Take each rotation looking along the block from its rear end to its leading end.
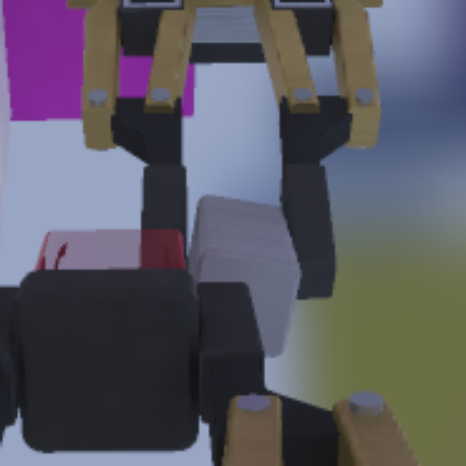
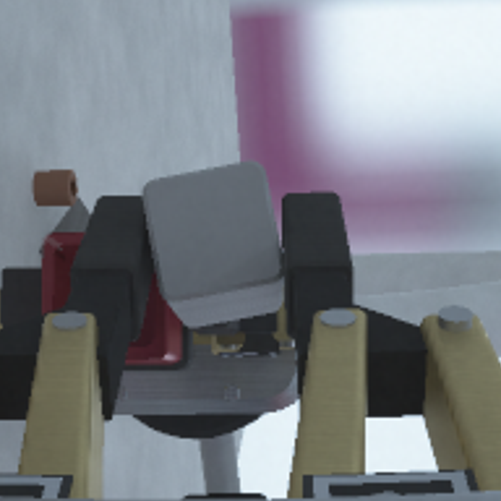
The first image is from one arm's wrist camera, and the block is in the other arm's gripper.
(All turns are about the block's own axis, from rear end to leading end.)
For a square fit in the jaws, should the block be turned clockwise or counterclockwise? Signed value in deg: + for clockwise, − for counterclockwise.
10
